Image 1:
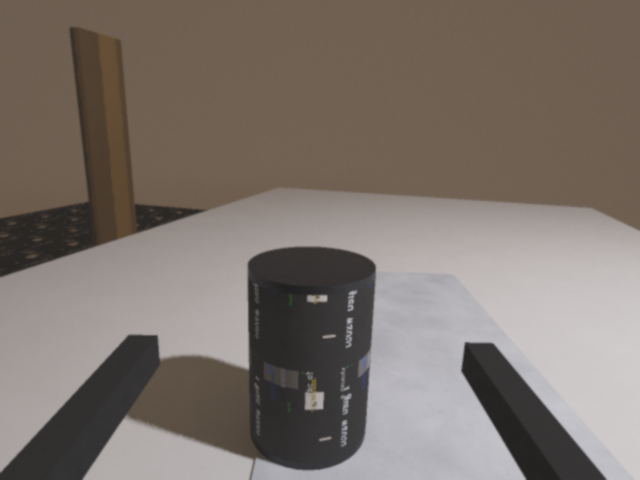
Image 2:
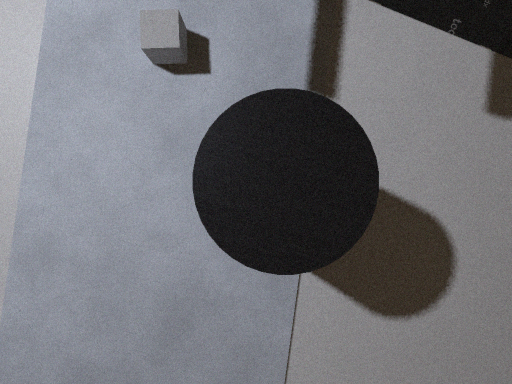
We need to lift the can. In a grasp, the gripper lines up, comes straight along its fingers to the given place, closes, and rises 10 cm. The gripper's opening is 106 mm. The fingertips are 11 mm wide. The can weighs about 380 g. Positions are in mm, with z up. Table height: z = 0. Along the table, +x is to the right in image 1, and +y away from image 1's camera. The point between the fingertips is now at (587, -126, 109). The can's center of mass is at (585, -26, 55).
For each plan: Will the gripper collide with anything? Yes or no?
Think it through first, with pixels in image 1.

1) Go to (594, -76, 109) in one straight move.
Path of the gripper's tip: (311, 353) to (328, 298)
Height above the table: 109 mm to 109 mm
Nothing is in the way.
Answer: No
